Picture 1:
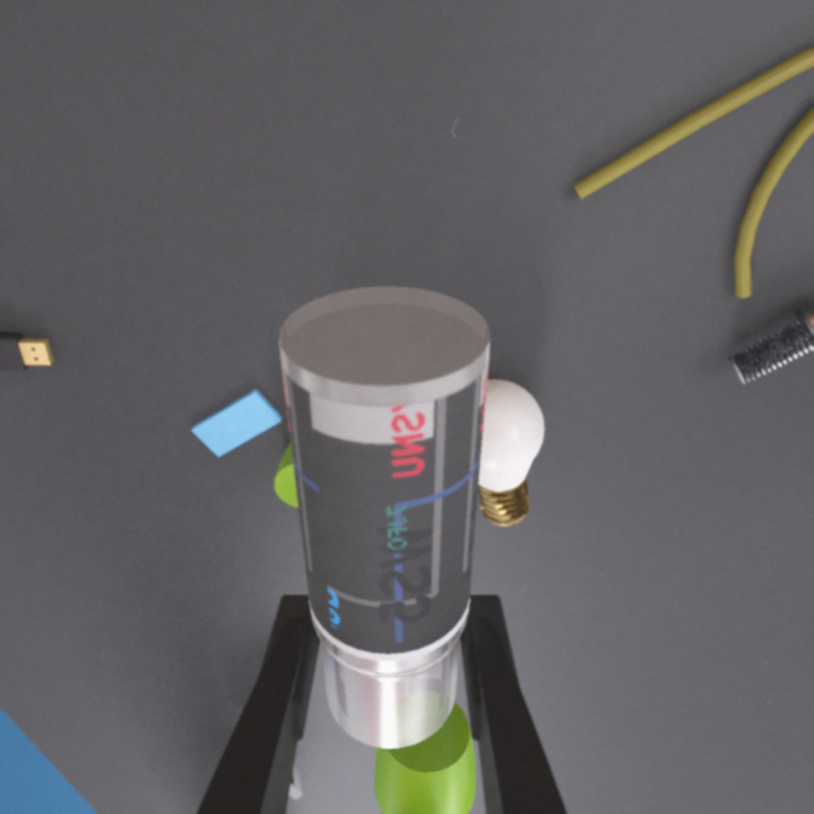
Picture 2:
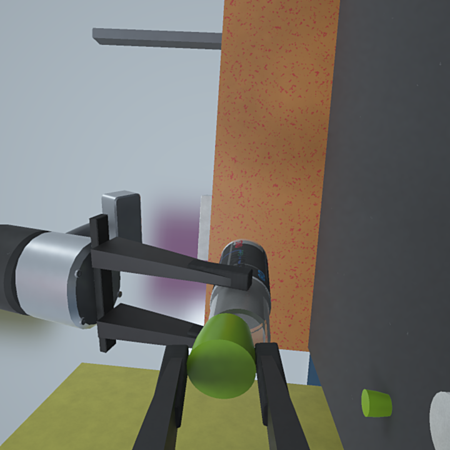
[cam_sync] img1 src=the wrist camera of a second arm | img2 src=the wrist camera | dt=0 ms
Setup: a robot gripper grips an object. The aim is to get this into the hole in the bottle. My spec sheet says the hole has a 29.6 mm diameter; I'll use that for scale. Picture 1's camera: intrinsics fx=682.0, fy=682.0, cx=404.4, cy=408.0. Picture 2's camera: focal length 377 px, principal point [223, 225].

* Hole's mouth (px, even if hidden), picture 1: [391, 685]
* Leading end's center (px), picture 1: [426, 729]
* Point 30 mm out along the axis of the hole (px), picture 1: [392, 745]
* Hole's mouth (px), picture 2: [237, 337]
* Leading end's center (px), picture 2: [227, 334]
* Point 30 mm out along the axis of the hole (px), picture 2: [234, 374]
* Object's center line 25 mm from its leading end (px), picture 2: [221, 366]
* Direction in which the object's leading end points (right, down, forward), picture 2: [0.10, -0.29, 0.95]
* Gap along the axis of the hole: 12.6 mm
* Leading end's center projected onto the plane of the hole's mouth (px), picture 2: [228, 321]
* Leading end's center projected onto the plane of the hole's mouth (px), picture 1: [427, 703]
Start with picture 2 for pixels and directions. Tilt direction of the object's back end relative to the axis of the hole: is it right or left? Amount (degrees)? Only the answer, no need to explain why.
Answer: Left, 1 deg
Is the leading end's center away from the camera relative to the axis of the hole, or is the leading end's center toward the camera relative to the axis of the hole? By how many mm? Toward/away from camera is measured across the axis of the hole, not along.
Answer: Toward, 9.4 mm
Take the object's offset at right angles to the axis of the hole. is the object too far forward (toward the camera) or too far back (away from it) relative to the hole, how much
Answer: too far forward, 9.4 mm
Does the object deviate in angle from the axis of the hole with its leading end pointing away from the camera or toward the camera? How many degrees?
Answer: 0 deg
